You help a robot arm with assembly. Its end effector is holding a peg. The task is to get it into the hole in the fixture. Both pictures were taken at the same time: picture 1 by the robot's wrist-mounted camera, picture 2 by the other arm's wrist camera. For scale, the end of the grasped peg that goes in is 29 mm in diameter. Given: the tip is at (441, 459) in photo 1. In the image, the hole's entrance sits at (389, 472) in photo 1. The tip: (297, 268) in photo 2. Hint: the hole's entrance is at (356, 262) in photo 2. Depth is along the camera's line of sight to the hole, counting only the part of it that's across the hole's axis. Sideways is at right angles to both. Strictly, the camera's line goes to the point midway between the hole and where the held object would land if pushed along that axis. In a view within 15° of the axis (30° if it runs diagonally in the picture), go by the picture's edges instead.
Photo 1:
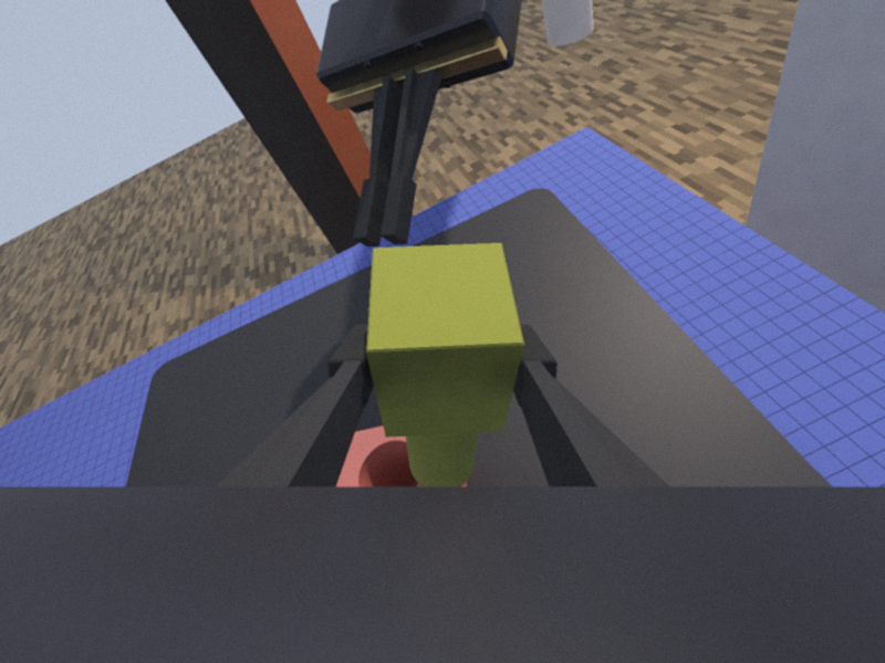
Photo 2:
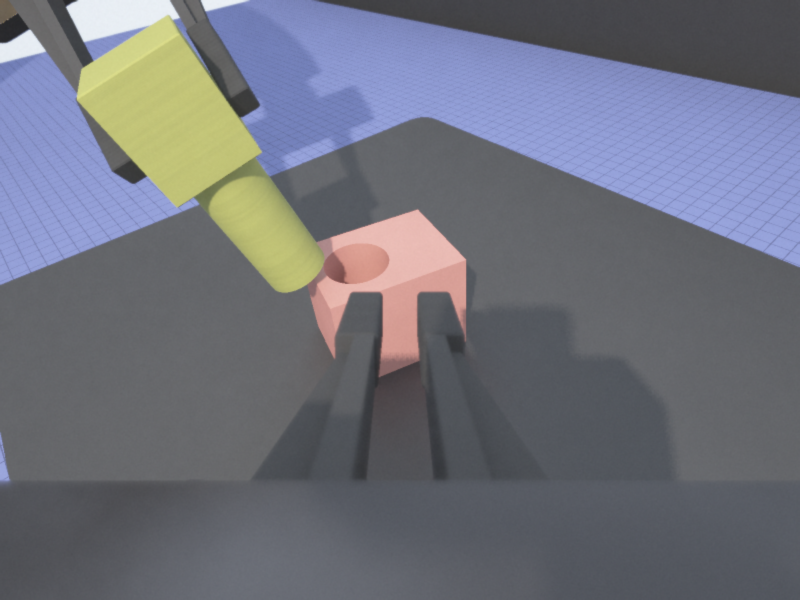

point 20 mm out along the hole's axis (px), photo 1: (370, 455)
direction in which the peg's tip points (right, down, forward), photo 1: [0.00, 0.63, 0.78]
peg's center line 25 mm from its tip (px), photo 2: (267, 231)
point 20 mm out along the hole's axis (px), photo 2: (350, 228)
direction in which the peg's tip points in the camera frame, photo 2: [0.38, 0.61, 0.69]
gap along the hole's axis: 7 mm
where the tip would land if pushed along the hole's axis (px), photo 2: (300, 279)
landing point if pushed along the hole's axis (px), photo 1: (446, 465)

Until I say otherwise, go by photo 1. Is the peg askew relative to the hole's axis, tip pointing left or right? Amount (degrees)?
13° left

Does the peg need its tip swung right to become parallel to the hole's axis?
yes

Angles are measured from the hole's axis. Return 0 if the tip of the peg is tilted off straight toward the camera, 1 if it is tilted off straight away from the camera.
1

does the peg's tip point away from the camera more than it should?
yes

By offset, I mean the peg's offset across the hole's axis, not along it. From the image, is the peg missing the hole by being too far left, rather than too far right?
No

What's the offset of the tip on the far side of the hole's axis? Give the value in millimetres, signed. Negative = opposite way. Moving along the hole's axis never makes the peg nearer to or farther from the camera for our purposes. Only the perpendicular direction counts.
-20

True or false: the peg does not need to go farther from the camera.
False
